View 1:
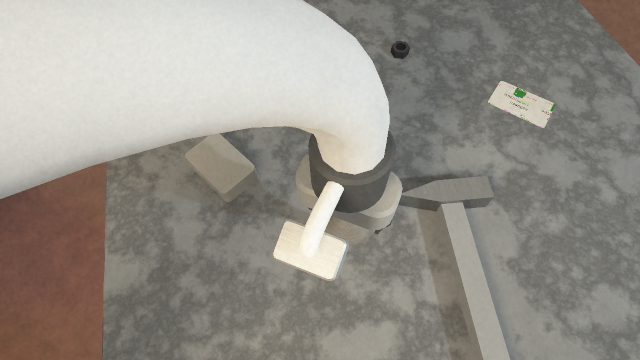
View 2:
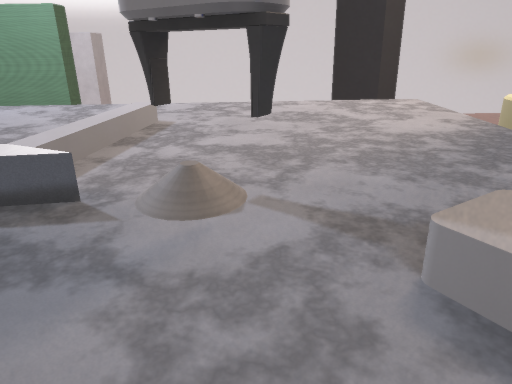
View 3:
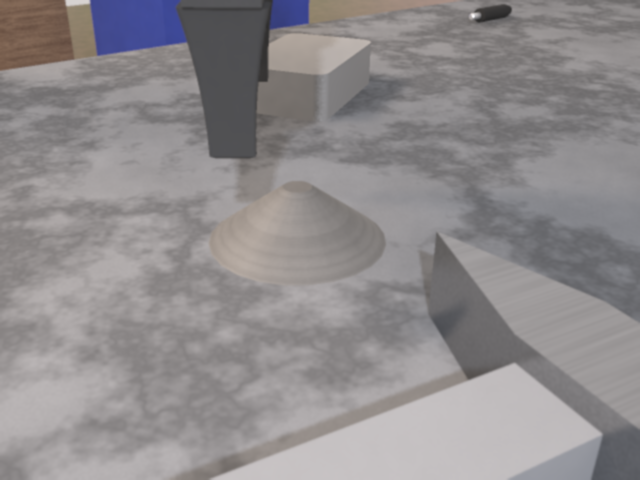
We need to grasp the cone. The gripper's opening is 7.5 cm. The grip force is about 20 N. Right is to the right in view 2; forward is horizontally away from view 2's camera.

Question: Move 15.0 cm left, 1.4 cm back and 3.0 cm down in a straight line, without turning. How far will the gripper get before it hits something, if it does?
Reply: About 11.5 cm
